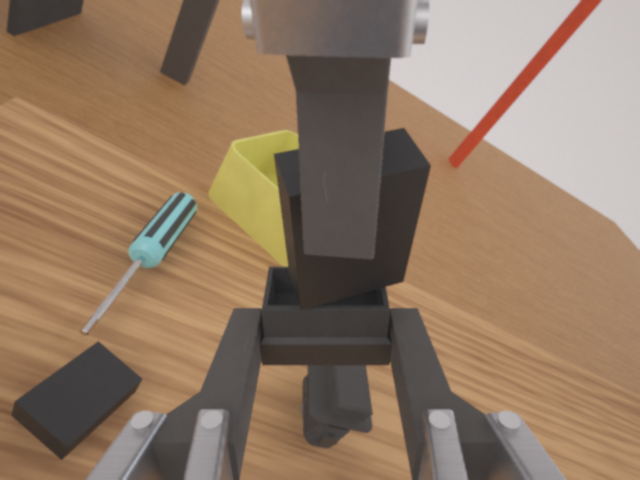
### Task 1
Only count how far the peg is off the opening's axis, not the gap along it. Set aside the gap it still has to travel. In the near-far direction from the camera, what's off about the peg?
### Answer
It's too near the camera.

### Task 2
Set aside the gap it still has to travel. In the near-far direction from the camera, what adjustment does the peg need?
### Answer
Move it farther from the camera.

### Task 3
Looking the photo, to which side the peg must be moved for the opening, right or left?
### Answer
Left

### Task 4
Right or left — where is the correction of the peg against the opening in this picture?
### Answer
Left

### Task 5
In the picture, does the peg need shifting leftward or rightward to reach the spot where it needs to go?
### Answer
It needs shifting leftward.

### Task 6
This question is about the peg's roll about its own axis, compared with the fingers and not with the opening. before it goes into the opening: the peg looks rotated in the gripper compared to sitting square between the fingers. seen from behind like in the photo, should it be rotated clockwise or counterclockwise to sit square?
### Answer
clockwise

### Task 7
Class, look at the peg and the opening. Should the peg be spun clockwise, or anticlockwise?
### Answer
clockwise

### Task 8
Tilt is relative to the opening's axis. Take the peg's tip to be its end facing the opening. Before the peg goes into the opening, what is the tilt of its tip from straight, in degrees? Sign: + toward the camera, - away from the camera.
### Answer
-15°

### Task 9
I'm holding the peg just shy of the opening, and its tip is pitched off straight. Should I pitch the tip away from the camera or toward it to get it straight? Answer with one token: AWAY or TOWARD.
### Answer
TOWARD
